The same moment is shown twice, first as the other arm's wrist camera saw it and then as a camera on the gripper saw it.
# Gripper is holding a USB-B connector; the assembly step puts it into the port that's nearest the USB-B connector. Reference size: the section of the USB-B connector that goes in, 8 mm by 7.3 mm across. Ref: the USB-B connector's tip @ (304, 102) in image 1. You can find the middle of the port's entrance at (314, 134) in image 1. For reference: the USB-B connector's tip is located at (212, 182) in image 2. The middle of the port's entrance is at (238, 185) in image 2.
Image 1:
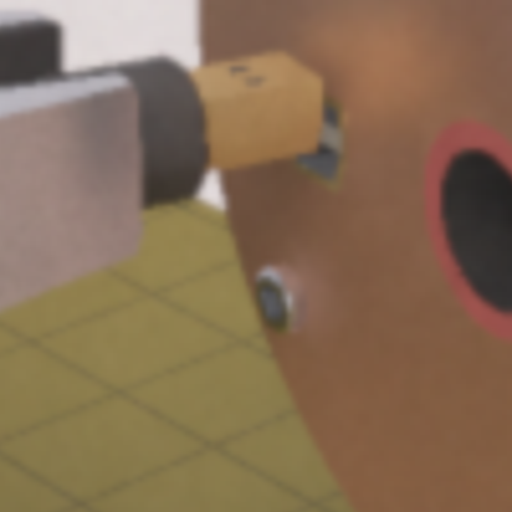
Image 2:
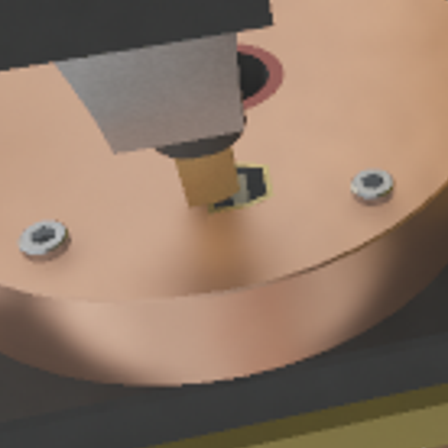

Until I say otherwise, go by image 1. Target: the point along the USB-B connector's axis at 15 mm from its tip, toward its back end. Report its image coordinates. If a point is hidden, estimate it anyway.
(150, 132)

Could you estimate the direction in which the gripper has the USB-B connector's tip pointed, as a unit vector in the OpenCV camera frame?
[0.86, -0.14, 0.50]

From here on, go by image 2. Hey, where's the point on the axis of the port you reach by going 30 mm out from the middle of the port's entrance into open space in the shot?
(210, 13)

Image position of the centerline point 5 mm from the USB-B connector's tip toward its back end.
(206, 160)

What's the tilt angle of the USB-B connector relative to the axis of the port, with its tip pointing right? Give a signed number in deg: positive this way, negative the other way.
2

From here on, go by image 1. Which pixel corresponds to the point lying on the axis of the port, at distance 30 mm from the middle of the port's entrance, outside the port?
(22, 226)

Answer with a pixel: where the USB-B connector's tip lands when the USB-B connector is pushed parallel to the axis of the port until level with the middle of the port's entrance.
(315, 99)

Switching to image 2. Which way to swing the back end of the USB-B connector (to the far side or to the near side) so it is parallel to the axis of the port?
far side

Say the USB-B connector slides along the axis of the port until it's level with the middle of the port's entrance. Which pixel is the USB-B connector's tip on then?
(213, 188)

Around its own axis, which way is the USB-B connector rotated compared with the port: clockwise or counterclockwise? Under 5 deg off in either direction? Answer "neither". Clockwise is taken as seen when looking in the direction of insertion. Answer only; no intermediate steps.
neither

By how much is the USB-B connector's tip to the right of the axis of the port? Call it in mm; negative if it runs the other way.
-3.5

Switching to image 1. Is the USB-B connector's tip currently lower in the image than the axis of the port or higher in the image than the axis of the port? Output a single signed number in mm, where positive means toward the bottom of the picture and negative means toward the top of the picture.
-3.0

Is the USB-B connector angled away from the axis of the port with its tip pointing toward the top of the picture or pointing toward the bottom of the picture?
down

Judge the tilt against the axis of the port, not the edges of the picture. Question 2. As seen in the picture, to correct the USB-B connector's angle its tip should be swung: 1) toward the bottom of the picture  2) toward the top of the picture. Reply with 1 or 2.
2
